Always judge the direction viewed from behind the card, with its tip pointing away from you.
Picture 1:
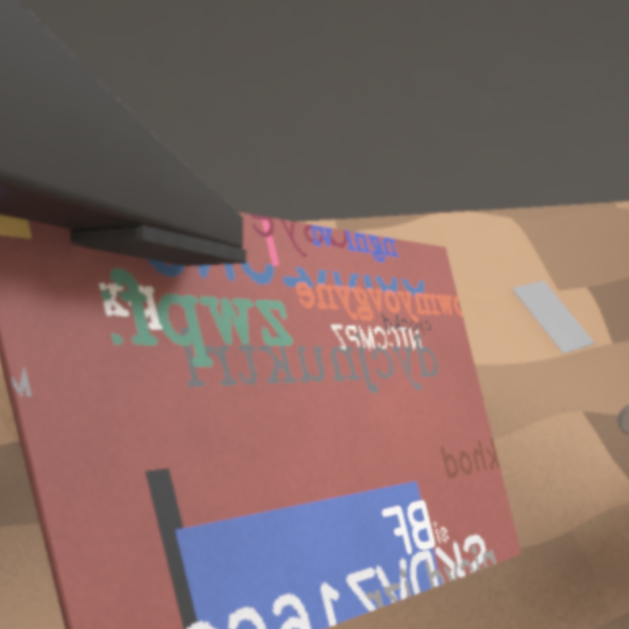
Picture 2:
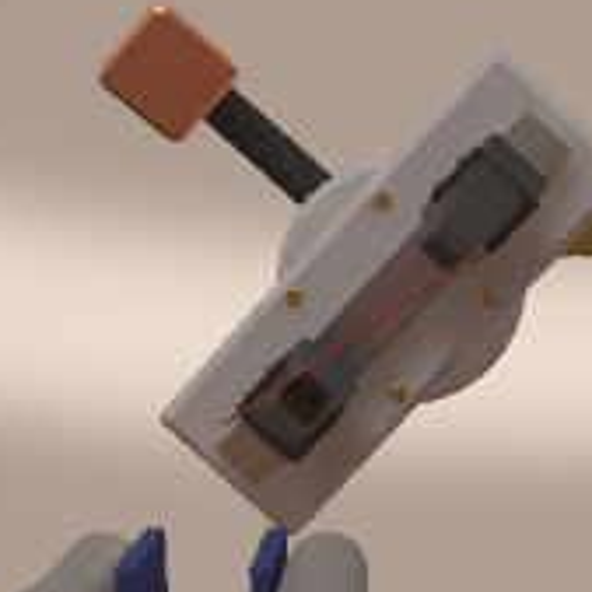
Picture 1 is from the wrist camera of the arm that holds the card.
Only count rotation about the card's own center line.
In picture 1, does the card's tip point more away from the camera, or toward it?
Away
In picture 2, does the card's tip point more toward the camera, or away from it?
Toward
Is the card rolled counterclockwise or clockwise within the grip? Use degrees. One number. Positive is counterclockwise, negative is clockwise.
+13
